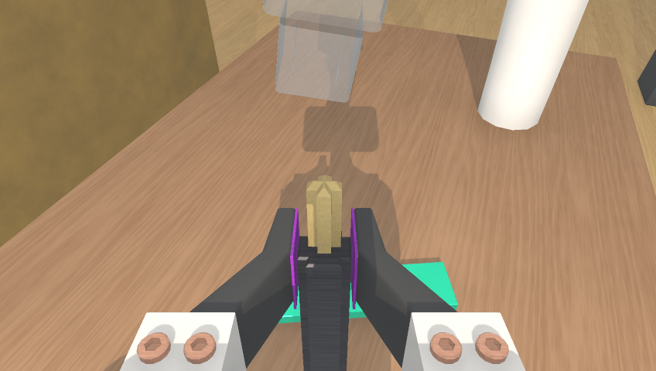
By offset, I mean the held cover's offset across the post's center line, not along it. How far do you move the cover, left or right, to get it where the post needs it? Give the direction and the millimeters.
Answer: 2 mm right
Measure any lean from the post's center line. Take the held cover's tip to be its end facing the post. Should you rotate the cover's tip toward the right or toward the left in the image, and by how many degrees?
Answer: Toward the right, 8°
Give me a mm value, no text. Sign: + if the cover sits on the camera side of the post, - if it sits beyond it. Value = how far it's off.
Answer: 1
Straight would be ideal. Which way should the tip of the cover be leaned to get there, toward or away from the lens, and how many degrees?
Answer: Toward the lens, 13°
